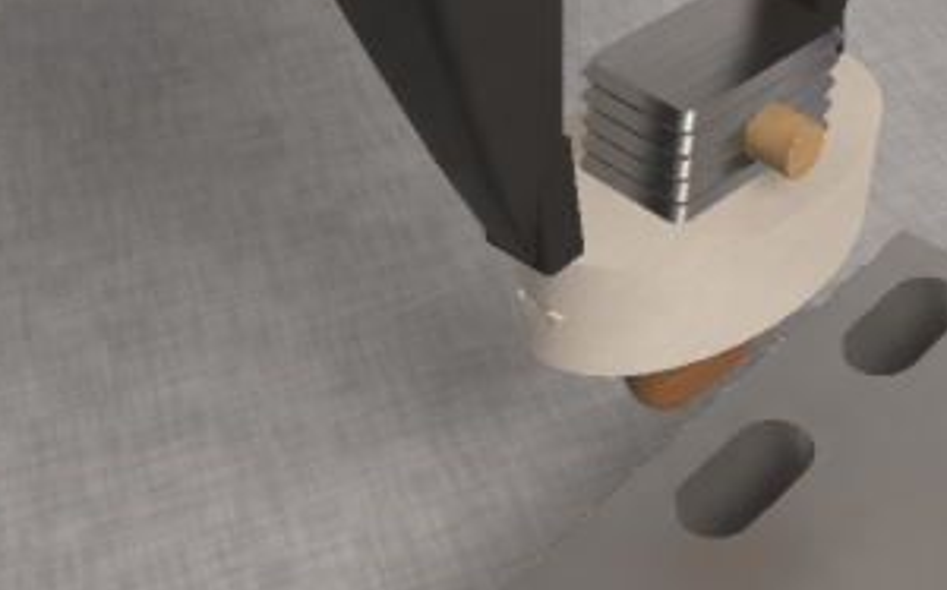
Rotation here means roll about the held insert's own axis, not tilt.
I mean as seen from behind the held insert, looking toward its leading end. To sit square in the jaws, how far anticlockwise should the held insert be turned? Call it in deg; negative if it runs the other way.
0.3

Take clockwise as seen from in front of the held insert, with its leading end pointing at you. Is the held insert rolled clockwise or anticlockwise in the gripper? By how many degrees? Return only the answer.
0.3° anticlockwise

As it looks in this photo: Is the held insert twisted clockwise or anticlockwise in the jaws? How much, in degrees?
0.3° clockwise
